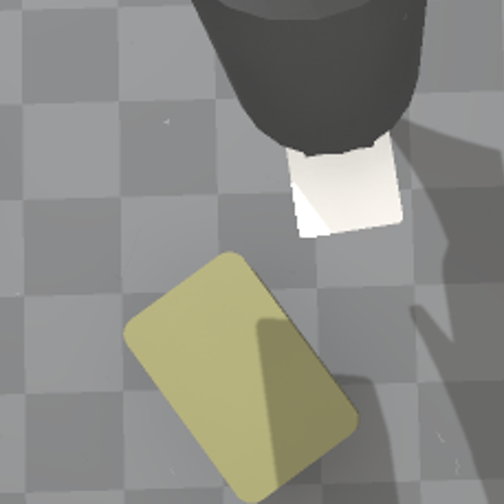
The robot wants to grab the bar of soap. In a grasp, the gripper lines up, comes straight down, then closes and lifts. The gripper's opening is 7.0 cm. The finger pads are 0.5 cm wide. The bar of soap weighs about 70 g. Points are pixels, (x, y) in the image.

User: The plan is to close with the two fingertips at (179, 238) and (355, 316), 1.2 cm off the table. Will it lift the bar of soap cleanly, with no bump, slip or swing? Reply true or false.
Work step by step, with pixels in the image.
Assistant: Way in: clear.
The fingers overlap it by 1.1 cm from their tips.
They only catch its edge, so the first finger pushes it aside.
Answer: false
